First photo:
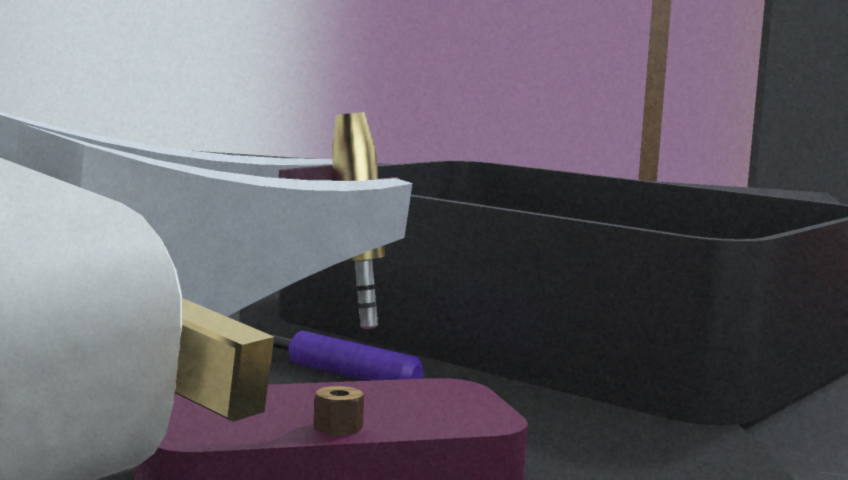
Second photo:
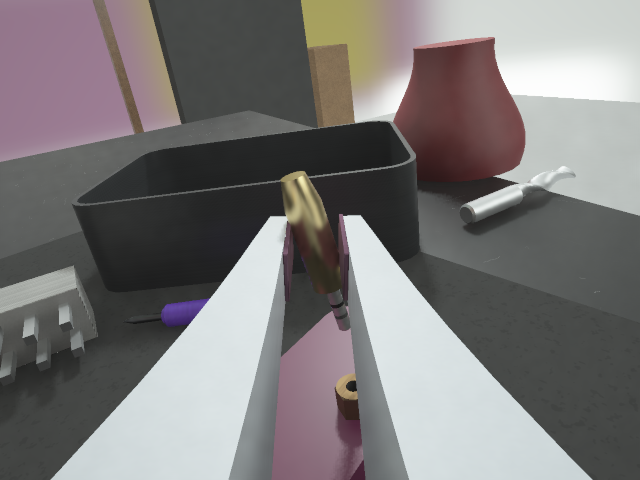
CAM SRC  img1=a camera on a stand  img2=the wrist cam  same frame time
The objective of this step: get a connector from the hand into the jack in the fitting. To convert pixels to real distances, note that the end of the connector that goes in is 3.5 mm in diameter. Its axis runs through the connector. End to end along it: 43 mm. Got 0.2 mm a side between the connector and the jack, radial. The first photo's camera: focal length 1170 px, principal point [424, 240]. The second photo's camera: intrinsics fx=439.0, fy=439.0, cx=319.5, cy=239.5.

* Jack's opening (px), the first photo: [339, 393]
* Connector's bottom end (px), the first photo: [369, 327]
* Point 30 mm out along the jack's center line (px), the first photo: [345, 241]
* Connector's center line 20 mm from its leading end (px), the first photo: [360, 228]
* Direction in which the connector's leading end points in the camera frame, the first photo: [0.09, 0.99, 0.06]
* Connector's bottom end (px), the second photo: [345, 327]
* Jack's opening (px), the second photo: [353, 386]
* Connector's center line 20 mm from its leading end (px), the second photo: [323, 262]
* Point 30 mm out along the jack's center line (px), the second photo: [340, 284]
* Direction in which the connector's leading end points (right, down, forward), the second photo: [0.30, 0.86, 0.41]
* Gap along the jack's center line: 12 mm
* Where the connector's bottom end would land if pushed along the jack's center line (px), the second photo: [350, 362]
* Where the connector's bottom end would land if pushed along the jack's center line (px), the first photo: [367, 384]
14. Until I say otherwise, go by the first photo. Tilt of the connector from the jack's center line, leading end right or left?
Right
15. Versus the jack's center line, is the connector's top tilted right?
No
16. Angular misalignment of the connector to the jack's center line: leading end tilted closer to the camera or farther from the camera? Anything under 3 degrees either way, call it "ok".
Closer
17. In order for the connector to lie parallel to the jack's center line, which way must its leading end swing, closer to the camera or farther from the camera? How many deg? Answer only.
6 degrees farther
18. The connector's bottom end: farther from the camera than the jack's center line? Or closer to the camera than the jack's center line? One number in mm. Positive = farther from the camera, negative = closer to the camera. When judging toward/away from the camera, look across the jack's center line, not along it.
7
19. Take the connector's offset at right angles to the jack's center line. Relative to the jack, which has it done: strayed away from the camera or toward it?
away
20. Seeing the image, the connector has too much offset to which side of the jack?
The right
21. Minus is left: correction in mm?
-5 mm
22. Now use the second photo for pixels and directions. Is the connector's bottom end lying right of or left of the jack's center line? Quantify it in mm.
0 mm
